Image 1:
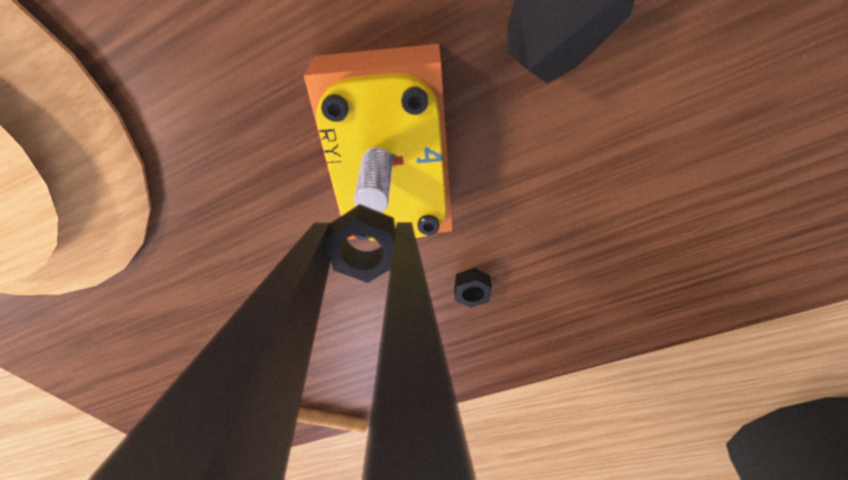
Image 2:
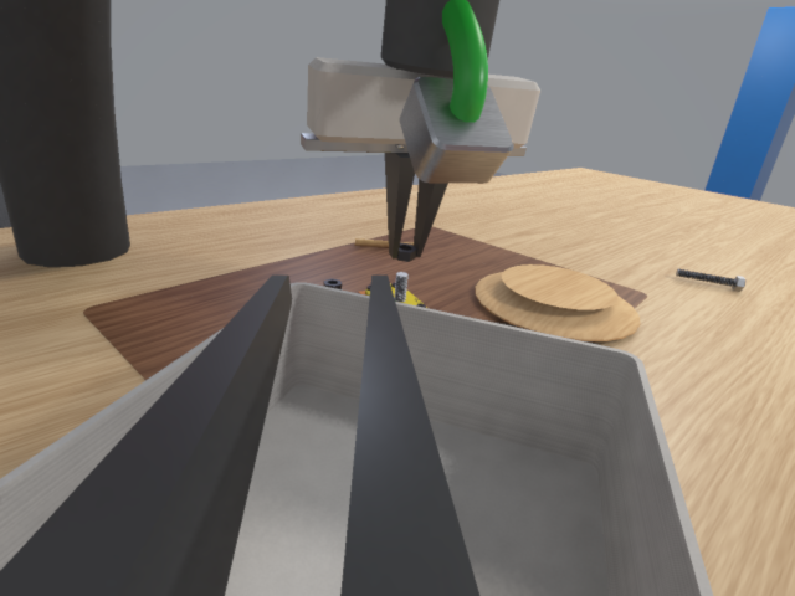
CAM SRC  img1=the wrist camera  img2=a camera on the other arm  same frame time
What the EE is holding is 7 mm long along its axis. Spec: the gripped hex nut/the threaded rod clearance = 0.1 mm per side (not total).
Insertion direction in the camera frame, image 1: [0.00, -0.64, 0.77]
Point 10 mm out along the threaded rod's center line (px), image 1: [367, 229]
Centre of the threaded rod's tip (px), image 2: [402, 274]
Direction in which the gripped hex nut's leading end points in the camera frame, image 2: [-0.13, 0.85, 0.51]
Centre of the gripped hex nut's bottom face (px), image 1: [365, 234]
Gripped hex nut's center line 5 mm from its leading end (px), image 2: [405, 250]
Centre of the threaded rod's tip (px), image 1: [371, 201]
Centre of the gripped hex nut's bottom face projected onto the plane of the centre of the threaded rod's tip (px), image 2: [402, 274]
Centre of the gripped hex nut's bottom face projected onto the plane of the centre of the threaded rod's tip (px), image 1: [370, 201]
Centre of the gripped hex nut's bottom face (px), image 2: [404, 257]
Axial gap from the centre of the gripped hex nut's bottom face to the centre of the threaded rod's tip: 12 mm
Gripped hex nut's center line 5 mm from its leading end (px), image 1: [362, 247]
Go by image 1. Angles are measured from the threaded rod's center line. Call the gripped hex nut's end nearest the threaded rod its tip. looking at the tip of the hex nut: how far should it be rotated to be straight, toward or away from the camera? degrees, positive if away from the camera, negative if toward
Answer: -7°
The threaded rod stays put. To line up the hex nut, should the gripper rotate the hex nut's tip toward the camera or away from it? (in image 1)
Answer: Rotate the tip 7° toward the camera.
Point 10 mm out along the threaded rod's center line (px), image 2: [403, 259]
